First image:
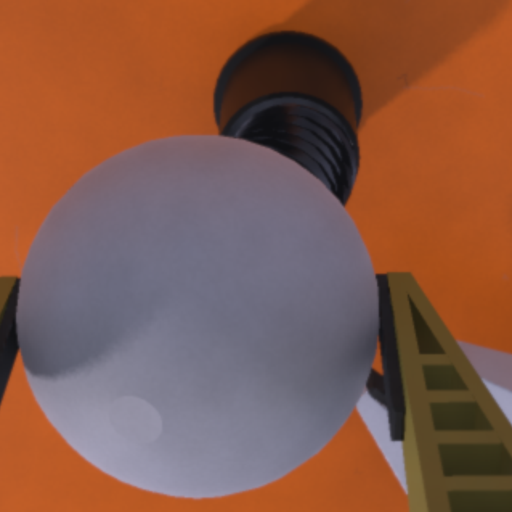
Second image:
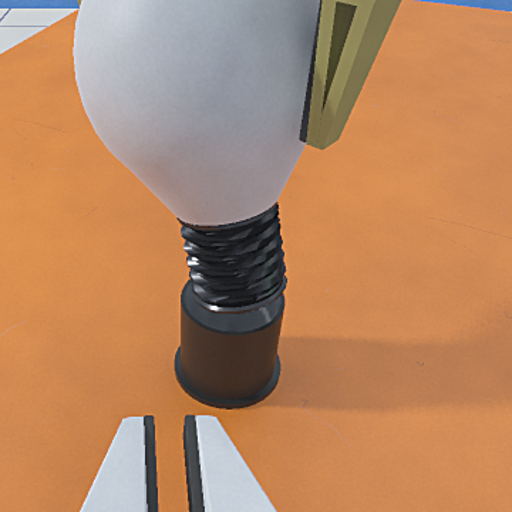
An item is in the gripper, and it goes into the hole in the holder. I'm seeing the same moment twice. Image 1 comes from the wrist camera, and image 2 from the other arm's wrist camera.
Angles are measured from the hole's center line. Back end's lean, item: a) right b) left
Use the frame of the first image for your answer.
b

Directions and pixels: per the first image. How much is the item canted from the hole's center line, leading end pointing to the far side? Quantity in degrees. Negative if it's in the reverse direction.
1

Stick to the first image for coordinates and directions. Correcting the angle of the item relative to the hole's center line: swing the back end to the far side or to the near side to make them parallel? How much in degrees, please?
far side, 1°

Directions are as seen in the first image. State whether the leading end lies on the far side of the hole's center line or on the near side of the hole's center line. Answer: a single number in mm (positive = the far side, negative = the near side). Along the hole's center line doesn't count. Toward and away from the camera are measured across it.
-1

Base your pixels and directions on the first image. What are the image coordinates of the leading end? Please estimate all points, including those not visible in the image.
[296, 161]

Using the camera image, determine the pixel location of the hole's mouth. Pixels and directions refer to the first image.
[288, 159]

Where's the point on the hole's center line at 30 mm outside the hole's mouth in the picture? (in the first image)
[288, 231]

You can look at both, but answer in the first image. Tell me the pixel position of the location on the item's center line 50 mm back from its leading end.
[218, 286]

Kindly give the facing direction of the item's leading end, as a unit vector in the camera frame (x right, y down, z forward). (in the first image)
[0.25, -0.49, 0.83]

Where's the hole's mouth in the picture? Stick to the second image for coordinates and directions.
[232, 298]

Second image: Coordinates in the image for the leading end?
[239, 290]

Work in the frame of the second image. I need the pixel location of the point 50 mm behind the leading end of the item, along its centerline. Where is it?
[210, 102]

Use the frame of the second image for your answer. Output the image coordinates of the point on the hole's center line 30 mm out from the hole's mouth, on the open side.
[240, 206]

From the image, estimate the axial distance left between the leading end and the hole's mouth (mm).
3 mm

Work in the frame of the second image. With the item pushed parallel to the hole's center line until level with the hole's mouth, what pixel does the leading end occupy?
[239, 299]

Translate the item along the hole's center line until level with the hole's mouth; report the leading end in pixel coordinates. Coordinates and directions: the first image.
[296, 154]
